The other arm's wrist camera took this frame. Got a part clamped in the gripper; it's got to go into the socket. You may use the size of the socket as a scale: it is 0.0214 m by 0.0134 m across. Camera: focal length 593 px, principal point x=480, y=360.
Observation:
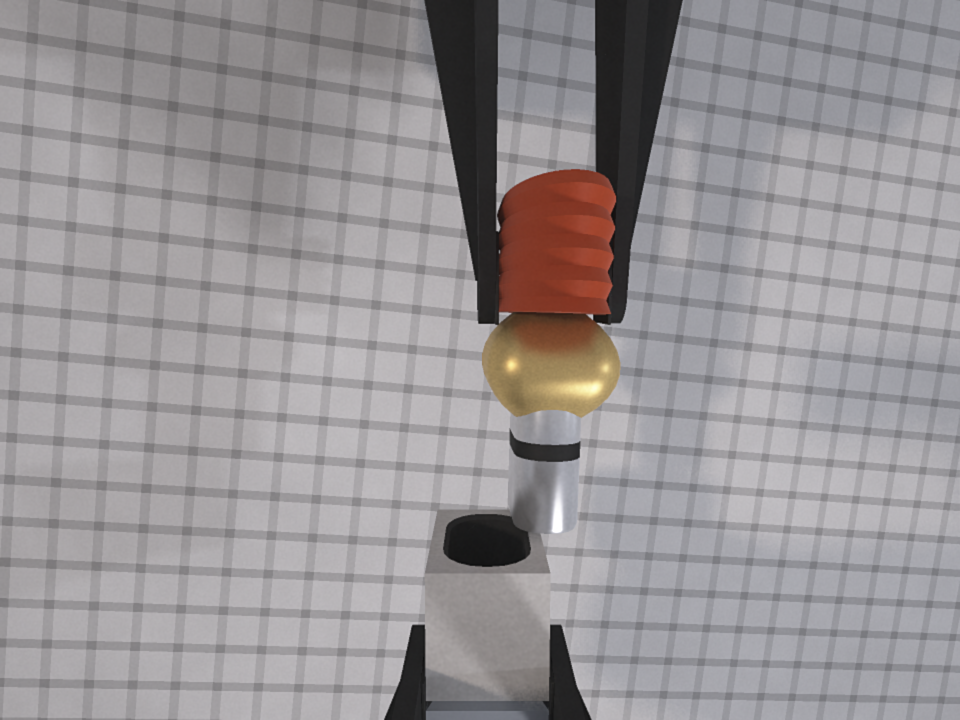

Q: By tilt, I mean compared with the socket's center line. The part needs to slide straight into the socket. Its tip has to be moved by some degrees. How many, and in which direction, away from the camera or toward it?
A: 2.0 degrees, away from the camera.
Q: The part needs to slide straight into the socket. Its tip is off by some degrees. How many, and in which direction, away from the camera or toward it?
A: 2.0 degrees, toward the camera.
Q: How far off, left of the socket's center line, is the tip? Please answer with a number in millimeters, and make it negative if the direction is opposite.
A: -9.9
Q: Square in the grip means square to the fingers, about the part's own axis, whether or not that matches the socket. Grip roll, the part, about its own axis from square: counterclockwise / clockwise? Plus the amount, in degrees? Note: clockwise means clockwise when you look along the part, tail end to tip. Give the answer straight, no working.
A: 0.0 degrees
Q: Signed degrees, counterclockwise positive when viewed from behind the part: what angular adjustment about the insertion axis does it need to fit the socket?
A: -2.7
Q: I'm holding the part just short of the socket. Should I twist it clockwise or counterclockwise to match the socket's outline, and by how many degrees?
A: Clockwise, 2.7 degrees.
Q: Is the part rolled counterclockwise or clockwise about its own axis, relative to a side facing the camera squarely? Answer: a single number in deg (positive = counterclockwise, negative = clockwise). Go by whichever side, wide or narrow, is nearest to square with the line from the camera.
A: 9.1
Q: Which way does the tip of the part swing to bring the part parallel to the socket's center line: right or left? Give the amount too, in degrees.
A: 1.4 degrees right
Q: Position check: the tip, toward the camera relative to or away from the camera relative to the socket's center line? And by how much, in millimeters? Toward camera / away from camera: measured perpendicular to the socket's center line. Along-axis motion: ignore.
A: 9.7 mm away
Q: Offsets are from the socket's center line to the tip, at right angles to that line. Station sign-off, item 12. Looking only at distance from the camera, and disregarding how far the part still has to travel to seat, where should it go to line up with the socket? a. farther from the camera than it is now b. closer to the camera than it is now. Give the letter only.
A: b
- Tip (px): x=540, y=515
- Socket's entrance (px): x=486, y=537
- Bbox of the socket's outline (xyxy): [447, 515, 525, 564]
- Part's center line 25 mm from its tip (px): x=545, y=387
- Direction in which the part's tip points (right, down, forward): [-0.03, 1.00, 0.07]
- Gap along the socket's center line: 0.5 mm
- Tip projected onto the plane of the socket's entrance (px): x=540, y=518
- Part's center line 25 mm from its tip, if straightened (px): x=542, y=387
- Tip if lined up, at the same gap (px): x=486, y=534
